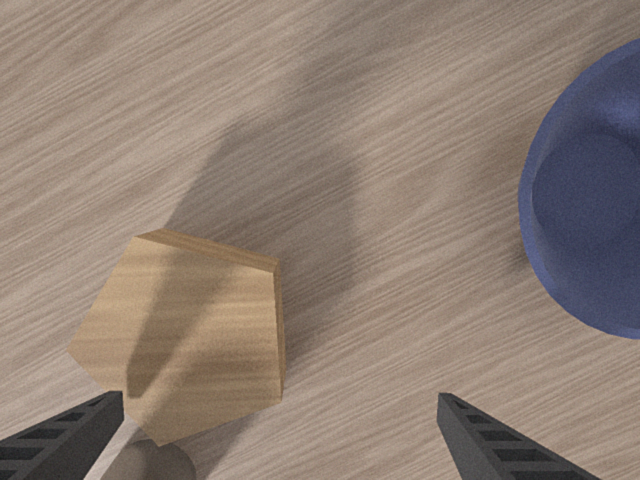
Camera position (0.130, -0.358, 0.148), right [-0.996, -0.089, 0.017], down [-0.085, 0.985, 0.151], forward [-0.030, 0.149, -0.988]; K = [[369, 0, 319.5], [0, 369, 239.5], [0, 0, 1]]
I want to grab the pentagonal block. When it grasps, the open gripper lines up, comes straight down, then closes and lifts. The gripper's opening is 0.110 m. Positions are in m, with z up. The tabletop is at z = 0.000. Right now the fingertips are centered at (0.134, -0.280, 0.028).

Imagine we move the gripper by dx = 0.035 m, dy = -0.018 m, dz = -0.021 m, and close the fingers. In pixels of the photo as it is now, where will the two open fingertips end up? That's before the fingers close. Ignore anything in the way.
(63, 325) and (340, 328)

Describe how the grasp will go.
It's held firmly, and lifts cleanly.
